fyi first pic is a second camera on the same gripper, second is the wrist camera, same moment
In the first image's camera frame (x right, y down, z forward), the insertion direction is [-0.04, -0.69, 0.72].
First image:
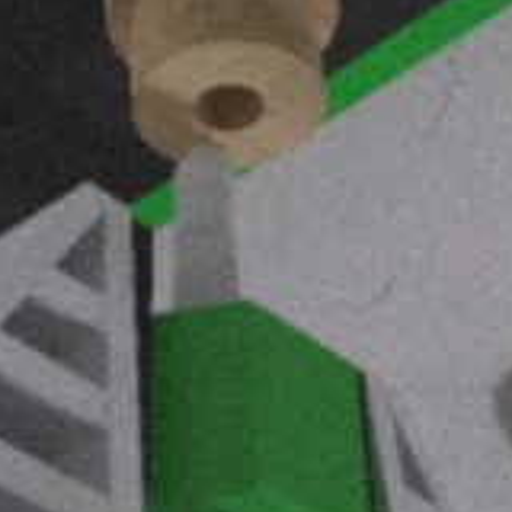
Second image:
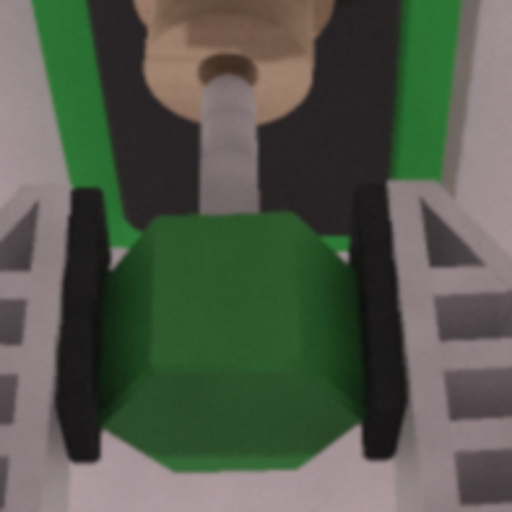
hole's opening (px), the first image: (229, 108)
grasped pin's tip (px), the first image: (204, 155)
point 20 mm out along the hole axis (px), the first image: (246, 335)
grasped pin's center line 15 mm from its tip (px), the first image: (206, 321)
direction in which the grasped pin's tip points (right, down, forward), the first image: [0.00, -0.66, 0.75]
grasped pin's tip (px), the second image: (228, 81)
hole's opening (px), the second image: (228, 73)
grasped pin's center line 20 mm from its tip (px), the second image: (230, 278)
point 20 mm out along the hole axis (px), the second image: (215, 262)
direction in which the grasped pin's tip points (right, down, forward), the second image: [0.00, -0.66, 0.75]
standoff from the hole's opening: 3 mm
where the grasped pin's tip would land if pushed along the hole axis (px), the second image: (230, 54)
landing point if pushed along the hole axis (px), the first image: (202, 122)
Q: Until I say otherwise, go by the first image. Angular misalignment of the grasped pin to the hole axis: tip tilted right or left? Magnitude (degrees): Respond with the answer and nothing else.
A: right, 1.9°
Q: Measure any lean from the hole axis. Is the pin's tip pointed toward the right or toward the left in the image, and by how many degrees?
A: Toward the right, 1.9°
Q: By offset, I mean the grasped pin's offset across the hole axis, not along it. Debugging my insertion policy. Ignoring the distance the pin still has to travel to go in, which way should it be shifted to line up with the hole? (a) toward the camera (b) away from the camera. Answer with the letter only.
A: a
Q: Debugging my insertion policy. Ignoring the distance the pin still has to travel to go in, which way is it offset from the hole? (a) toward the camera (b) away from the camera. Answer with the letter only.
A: b
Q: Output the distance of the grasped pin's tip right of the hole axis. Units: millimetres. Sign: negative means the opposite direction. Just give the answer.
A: -2
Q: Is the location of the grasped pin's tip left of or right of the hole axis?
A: left
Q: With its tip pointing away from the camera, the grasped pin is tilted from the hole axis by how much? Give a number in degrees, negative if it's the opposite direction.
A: 2.7
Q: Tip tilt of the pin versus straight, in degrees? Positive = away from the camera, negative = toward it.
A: +2.7°
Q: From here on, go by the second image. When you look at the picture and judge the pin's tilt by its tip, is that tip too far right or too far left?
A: The tip is too far left.
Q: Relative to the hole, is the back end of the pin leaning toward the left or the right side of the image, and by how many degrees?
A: Toward the right side, 3.3 degrees
